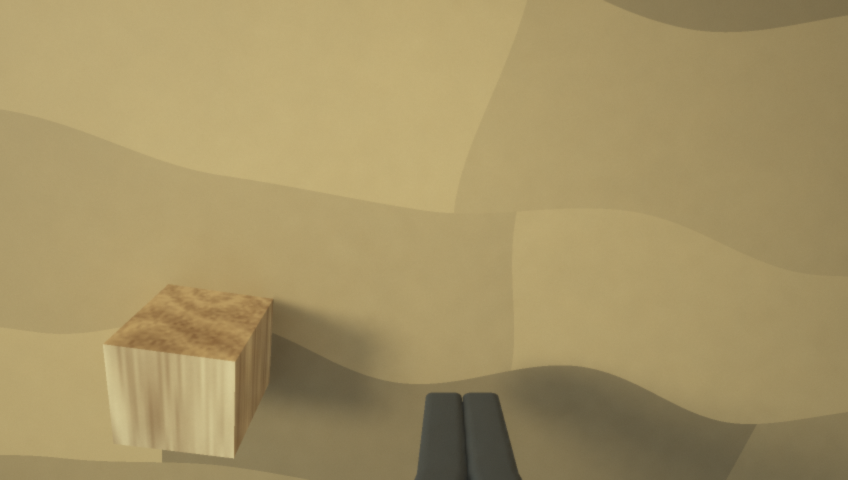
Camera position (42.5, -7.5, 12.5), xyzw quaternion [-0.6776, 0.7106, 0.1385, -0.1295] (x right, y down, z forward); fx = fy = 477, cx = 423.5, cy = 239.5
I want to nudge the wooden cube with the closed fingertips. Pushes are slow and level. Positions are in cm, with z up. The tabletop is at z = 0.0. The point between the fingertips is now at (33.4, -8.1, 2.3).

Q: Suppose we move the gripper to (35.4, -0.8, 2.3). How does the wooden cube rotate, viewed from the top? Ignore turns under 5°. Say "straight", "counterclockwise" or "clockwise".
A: counterclockwise

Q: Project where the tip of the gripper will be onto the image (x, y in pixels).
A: (175, 361)

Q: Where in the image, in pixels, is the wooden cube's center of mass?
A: (199, 366)
